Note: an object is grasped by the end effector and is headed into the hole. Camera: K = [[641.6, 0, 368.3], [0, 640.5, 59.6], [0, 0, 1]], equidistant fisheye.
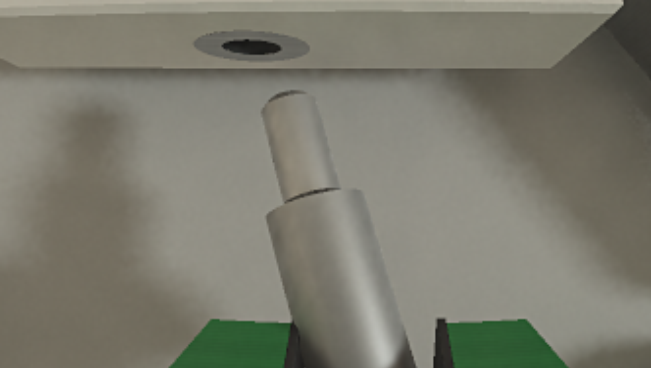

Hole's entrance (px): x=251, y=47
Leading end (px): x=287, y=99
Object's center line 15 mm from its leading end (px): x=326, y=248
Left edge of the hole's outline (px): x=222, y=46
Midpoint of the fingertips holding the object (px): x=368, y=359
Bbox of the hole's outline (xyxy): [222, 39, 281, 54]
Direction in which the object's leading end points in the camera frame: [-0.28, -0.87, 0.41]
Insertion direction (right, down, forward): [0.00, -0.97, 0.24]
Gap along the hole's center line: 5 mm
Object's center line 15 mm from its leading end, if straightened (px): x=284, y=254
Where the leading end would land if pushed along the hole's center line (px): x=288, y=52
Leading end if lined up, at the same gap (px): x=249, y=94

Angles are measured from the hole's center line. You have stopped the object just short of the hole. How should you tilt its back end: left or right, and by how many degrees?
Left, 14°

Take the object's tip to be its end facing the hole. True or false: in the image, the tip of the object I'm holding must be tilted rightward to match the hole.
True

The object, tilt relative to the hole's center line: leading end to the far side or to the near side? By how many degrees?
14° to the far side

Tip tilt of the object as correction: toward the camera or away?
As correction, the tip should be tilted 14° toward the camera.

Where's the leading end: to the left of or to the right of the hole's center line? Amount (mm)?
4 mm right

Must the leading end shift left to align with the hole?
Yes
